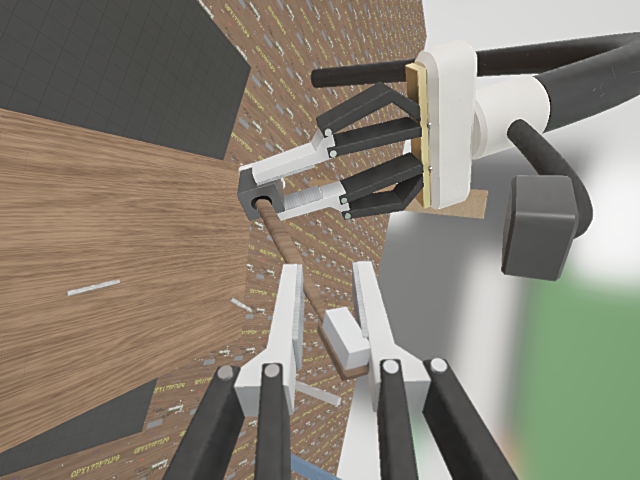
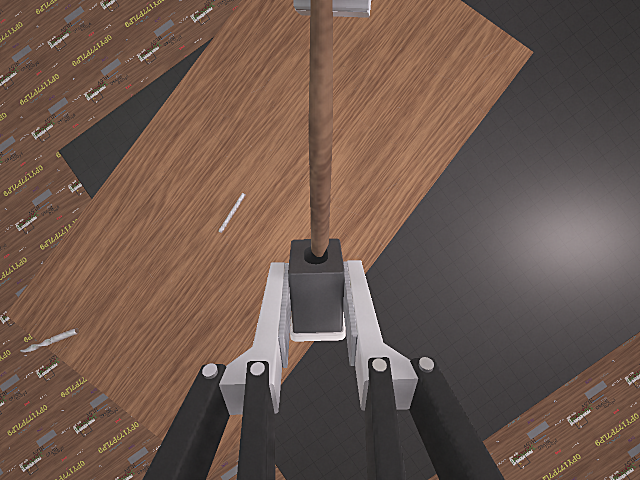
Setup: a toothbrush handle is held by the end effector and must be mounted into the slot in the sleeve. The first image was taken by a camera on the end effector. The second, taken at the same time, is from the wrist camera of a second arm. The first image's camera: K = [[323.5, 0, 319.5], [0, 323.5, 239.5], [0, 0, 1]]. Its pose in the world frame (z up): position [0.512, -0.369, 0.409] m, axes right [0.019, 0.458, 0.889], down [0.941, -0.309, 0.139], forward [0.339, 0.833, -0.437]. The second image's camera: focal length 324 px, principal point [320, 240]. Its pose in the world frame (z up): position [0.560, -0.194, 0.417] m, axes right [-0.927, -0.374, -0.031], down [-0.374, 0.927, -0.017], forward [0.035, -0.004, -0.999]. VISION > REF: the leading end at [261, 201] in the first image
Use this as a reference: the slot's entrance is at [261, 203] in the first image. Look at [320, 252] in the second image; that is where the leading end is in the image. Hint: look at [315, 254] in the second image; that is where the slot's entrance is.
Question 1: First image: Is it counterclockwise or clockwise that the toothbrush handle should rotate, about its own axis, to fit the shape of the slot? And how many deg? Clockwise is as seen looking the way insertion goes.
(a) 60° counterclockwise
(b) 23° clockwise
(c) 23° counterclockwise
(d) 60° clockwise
c
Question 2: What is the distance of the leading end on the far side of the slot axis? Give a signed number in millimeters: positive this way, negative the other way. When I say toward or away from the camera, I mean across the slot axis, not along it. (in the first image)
-2
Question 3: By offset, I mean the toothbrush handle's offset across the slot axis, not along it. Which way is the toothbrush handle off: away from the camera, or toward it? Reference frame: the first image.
toward
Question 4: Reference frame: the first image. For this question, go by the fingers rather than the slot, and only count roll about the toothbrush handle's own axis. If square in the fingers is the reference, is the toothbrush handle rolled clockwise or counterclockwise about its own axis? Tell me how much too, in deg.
Clockwise, 11°
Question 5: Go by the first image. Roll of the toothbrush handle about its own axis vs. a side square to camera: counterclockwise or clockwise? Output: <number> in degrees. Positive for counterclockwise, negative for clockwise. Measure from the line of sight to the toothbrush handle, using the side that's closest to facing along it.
-29
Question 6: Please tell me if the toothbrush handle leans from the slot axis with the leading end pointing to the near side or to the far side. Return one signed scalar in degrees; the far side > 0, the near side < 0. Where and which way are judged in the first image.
6
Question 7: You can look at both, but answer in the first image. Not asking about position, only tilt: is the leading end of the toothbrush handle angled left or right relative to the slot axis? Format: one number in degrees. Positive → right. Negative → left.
-14
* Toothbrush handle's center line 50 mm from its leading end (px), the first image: [281, 237]
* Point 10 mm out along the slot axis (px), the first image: [261, 210]
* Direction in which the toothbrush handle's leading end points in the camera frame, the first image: [-0.37, -0.51, 0.77]
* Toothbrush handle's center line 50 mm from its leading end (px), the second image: [320, 157]
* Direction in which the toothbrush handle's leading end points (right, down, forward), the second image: [0.00, 0.68, 0.73]
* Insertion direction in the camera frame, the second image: [0.01, 0.85, 0.53]
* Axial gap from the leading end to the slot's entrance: 2 mm
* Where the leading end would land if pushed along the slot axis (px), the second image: [320, 255]
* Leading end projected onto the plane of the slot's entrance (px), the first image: [261, 200]
